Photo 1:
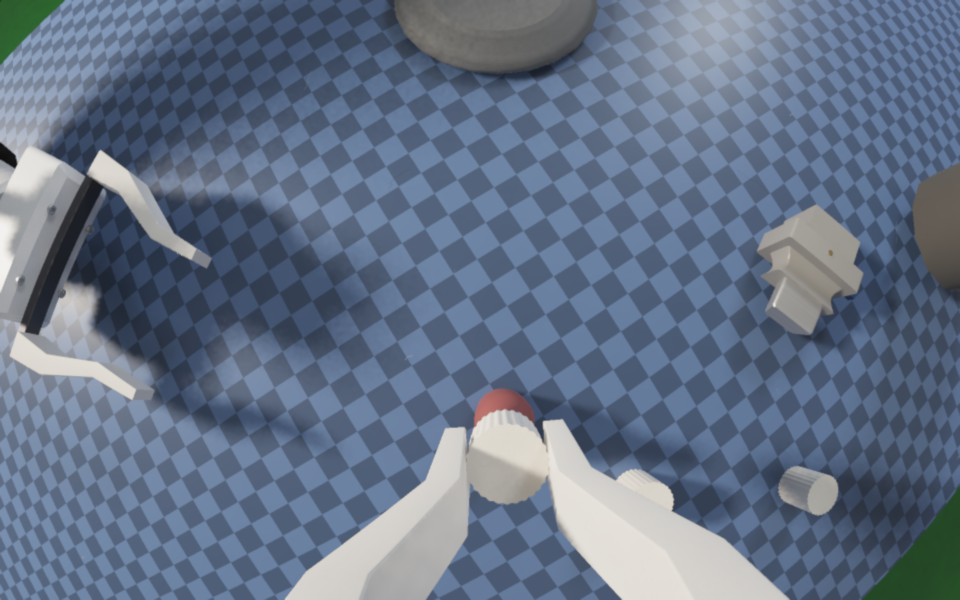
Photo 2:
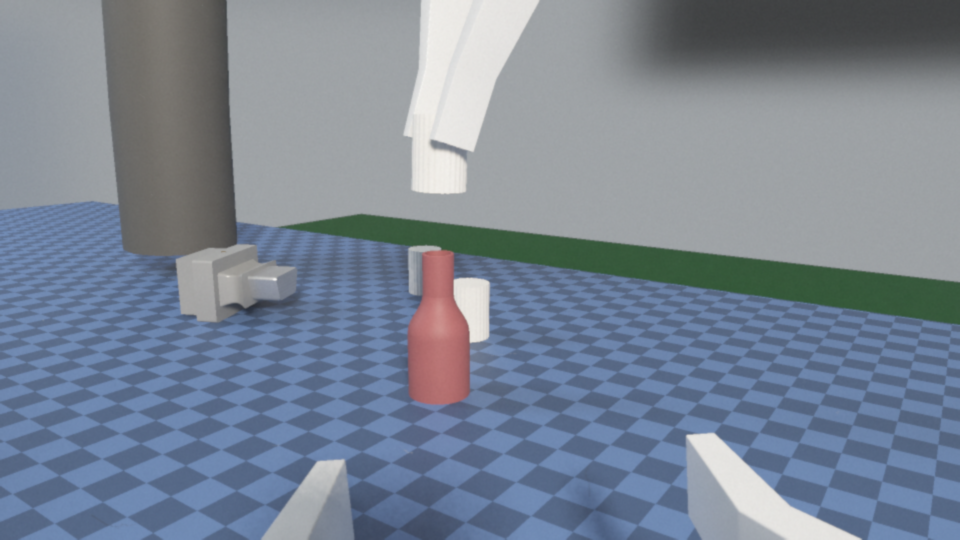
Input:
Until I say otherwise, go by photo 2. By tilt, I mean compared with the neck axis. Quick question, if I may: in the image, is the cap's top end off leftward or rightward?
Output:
It is off 2° rightward.
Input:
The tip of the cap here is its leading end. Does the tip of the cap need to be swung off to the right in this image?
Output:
Yes.
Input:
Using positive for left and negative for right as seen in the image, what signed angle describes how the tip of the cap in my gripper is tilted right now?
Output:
2°
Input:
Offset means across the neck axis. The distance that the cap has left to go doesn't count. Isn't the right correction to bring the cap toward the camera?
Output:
No
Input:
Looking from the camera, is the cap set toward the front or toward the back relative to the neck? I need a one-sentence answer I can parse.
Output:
It is set toward the front.
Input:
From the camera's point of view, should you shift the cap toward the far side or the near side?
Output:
The far side
